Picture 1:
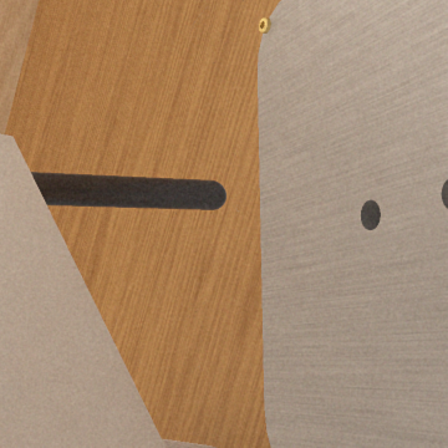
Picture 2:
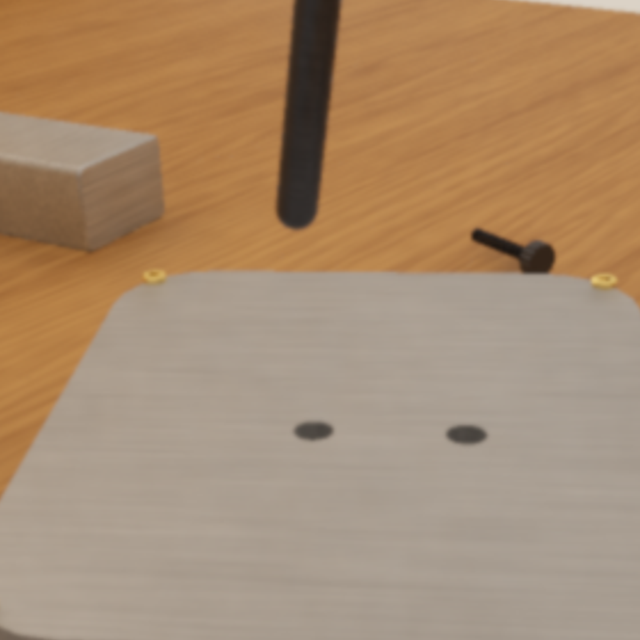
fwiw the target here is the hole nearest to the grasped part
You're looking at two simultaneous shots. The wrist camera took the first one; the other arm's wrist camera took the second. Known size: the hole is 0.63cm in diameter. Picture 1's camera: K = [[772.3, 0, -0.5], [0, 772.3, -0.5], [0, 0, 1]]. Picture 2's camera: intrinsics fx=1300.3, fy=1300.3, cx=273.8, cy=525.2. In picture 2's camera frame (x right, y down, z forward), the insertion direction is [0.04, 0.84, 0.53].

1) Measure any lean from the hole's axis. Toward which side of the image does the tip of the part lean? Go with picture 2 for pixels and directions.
Left
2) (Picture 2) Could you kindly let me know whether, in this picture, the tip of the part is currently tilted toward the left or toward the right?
The tip is tilted toward the left.
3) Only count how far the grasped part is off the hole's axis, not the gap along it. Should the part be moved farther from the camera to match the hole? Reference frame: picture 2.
Yes
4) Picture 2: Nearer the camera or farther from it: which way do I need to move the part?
Farther from it.
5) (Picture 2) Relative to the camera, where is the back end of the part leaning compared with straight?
Toward the camera
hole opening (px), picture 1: x=370, y=215
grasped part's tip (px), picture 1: x=223, y=195
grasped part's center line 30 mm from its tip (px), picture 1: x=94, y=190
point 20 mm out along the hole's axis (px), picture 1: x=284, y=197
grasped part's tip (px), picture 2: x=294, y=226
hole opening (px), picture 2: x=313, y=430
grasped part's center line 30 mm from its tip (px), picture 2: x=316, y=13
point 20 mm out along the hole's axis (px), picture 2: x=310, y=309
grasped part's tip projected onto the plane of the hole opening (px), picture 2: x=301, y=435
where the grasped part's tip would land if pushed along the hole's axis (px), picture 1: x=365, y=224
